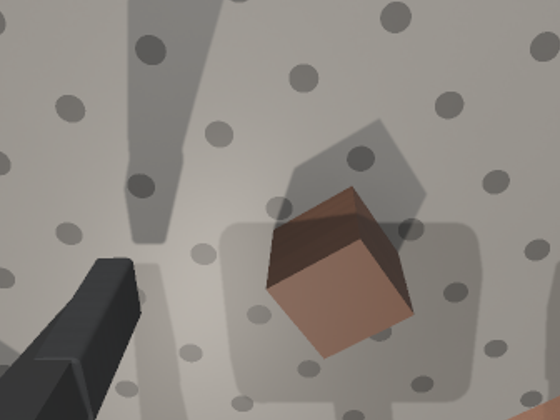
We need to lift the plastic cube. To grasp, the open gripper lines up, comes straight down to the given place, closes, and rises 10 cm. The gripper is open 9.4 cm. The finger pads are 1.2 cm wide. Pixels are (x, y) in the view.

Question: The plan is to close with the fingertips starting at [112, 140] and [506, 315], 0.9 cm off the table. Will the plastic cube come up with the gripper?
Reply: Yes.
